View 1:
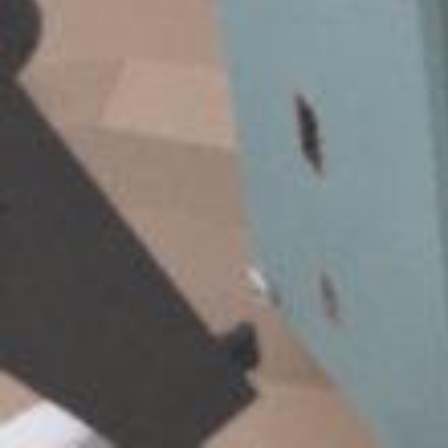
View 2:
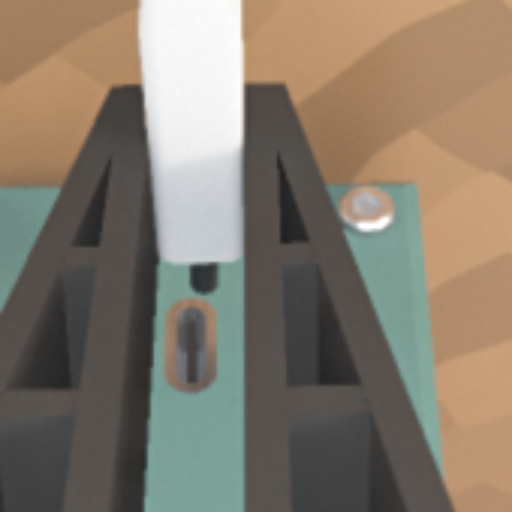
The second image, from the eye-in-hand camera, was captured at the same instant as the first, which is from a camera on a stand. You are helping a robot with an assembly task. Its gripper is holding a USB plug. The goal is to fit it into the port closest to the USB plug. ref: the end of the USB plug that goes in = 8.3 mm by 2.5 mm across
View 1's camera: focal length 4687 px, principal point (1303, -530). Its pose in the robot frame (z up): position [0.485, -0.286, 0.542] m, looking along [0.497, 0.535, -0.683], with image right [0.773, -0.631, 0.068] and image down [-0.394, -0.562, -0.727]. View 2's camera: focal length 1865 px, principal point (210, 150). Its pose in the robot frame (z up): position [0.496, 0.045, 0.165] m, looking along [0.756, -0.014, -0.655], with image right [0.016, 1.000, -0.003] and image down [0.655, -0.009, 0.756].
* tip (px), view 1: (255, 341)
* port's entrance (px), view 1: (329, 298)
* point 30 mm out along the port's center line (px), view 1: (110, 419)
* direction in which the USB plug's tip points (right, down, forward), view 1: [0.76, -0.40, 0.50]
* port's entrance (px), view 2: (191, 344)
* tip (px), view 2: (204, 258)
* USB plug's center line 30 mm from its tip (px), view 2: (191, 21)
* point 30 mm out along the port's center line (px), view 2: (182, 129)
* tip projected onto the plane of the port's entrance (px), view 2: (206, 322)
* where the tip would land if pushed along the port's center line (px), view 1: (325, 303)

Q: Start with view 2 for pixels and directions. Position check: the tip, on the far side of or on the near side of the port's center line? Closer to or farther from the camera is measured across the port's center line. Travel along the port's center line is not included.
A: far side

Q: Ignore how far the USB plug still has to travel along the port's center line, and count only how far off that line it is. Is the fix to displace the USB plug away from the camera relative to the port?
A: No

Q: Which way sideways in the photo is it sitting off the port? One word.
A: right
